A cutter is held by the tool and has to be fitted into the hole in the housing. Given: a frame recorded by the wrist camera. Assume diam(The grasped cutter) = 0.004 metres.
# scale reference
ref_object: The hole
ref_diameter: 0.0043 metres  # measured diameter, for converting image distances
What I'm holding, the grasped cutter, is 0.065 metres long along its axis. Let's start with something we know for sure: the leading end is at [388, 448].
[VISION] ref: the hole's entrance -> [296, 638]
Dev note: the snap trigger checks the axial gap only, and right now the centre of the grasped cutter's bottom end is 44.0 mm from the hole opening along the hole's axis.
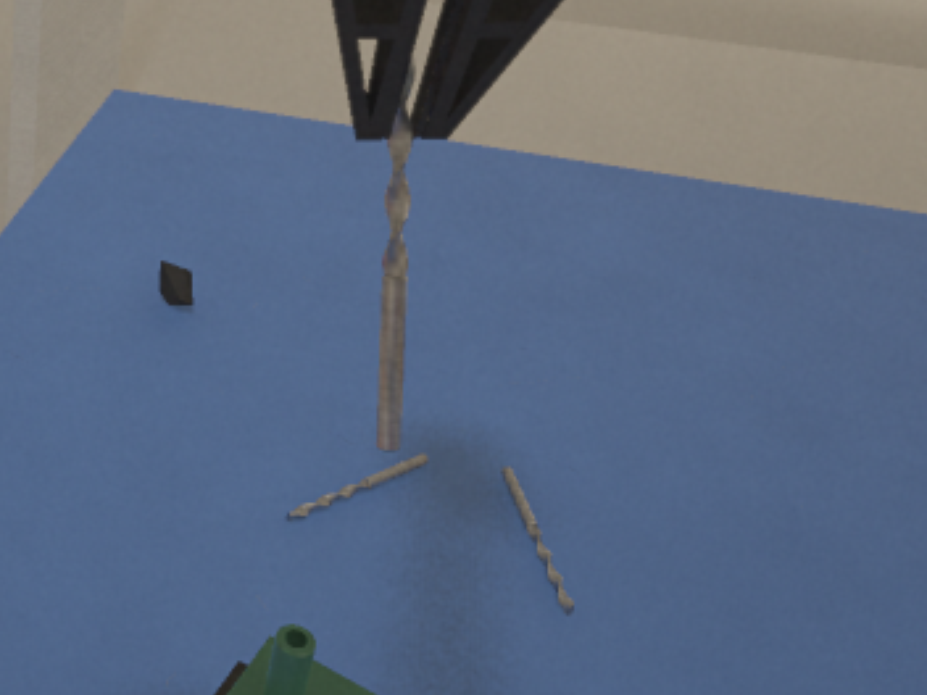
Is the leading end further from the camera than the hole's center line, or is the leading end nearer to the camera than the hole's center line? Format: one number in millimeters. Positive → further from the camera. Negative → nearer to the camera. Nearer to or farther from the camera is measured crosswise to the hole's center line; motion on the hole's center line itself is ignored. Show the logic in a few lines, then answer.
Leading end at [388, 448], hole at [296, 638]
Gap along the axis ≈ 44.0 mm
Pushed straight in, it lands at [340, 638]
Its miss has a component of 14.4 px further from the camera
Scale that way ≈ 4.09 px/mm
Offset = 14.4 / 4.09 = 3.5 mm
=> 3.5

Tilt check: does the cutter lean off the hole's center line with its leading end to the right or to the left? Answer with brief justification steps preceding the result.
Leading end at [388, 448]
50 mm back along its center line: [399, 144]
If it were straight, that would be at [458, 168]
The difference has a component of 63.3 px to the left
At about 6.94 px/mm, that's 63.3 / 6.94 = 9.1 mm
Its rear end leans asin(9.1 / 50) = 10° that way, so its leading end points to the right
=> right

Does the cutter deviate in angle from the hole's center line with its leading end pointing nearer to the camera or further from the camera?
nearer
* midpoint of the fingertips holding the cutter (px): [399, 130]
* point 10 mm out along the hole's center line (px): [305, 599]
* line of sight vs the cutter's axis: 68 degrees
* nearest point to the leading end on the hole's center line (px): [339, 447]
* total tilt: 17 degrees
